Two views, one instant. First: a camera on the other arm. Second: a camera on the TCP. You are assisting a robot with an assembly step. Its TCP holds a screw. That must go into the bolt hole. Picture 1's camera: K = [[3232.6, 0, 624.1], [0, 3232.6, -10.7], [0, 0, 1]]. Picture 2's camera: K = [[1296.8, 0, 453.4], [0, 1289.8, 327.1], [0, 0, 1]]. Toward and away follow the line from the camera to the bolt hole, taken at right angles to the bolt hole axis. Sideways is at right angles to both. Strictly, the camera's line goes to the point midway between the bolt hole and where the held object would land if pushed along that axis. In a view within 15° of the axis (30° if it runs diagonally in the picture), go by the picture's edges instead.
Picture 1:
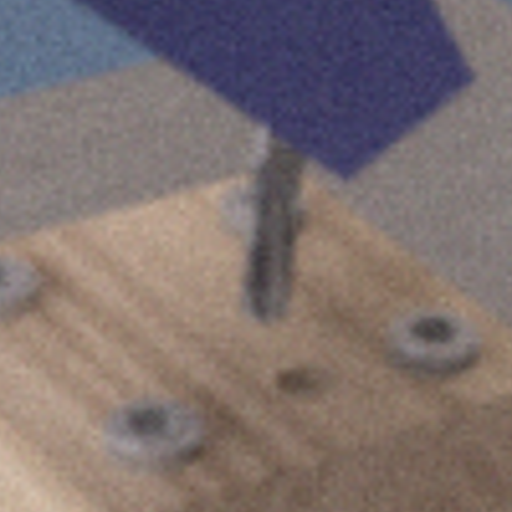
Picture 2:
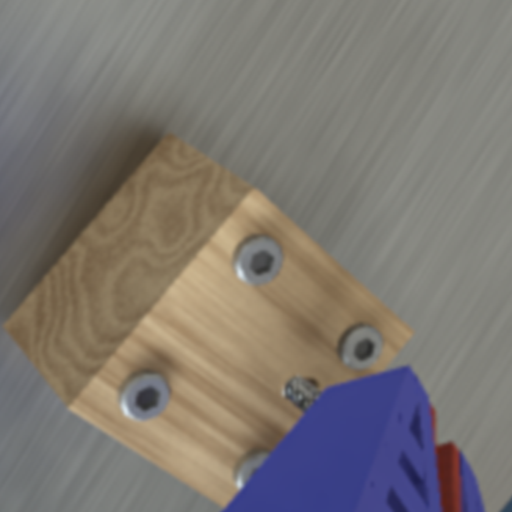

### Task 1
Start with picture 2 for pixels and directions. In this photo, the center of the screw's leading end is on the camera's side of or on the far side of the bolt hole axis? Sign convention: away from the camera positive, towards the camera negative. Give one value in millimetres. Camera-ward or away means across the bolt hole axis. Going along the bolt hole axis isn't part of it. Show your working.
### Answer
Picture 2: leading end at (294, 387), bolt hole at (307, 391)
Picture 1: leading end at (264, 310), bolt hole at (306, 382)
Let g be the gap along the axis, d the offset away from picture 2's camera, and s the offset downward in picture 2
s ≈ 0.6 mm
In picture 2 it looks -1.4 mm out along the axis: 0.61 g + 0.79 d = -1.4
In picture 1 it looks 3.9 mm out along the axis: 0.85 g - 0.45 d - 0.28 s = 3.9
Solving: g = 2.7 mm, d = -3.9 mm
=> -3.9
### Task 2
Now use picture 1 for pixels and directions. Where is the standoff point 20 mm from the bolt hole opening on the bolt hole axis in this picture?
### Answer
(320, 61)
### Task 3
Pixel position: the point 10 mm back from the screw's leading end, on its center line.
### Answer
(278, 158)
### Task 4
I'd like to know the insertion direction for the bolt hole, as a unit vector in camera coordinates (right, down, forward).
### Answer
[-0.08, 0.91, 0.42]
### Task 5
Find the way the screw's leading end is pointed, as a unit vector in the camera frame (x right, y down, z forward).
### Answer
[-0.13, 0.88, 0.46]
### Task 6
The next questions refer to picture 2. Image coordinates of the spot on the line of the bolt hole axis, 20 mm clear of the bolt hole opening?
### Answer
(398, 469)
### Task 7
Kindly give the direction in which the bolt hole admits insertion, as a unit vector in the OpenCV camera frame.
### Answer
[-0.55, -0.36, 0.75]
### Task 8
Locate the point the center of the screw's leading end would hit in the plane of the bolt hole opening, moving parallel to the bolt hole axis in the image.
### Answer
(282, 377)
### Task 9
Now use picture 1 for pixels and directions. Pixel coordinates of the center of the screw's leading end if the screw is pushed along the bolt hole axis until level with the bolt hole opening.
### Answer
(262, 352)
